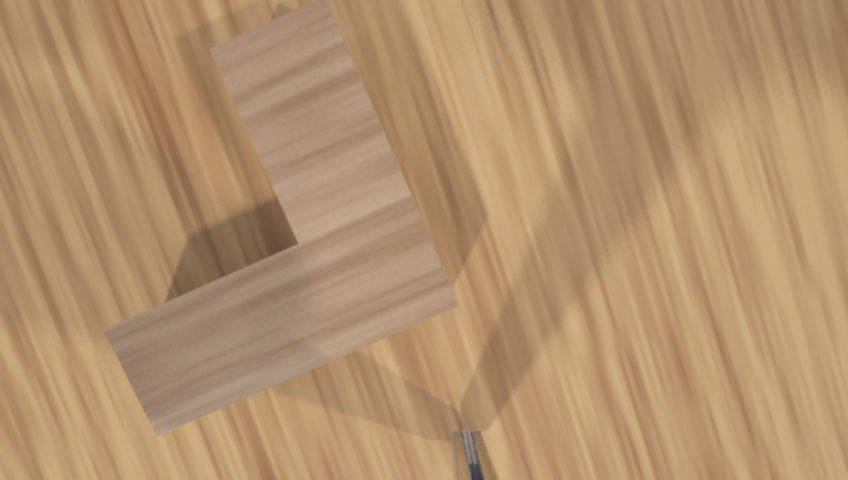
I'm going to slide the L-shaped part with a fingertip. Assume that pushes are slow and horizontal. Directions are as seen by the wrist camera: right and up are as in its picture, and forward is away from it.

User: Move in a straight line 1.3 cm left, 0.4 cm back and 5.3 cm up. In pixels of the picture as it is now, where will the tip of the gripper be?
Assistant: [414, 243]

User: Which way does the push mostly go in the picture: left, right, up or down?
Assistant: up

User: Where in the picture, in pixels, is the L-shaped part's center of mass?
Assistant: [305, 241]

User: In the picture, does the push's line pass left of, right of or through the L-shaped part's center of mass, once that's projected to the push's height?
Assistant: Right of it

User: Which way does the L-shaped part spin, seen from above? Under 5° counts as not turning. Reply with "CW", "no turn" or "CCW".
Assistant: CCW

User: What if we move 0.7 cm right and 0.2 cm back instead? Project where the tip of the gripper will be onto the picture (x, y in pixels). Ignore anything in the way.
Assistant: [494, 447]

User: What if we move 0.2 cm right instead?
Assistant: [472, 443]
